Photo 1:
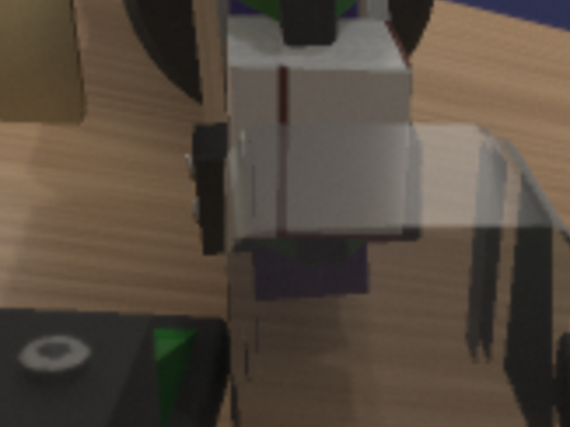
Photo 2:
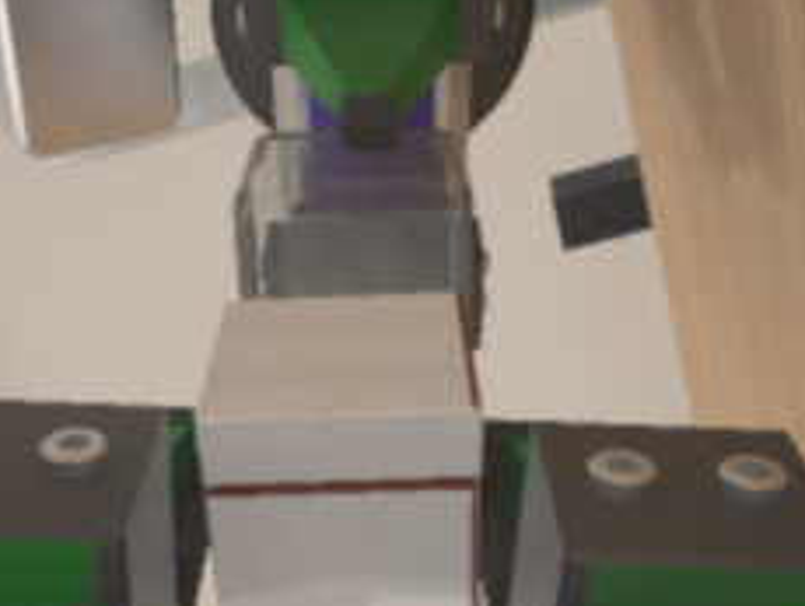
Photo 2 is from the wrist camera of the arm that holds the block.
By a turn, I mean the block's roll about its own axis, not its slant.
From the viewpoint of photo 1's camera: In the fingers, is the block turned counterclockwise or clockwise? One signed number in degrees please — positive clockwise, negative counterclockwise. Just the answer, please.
4.8
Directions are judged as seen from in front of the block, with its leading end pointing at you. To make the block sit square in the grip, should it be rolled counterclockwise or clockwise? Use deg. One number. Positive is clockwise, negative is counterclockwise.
-4.8
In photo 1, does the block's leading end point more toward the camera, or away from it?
Toward
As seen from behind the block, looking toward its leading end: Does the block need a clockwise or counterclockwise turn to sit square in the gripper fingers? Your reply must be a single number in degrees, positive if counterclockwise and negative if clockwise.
-4.8
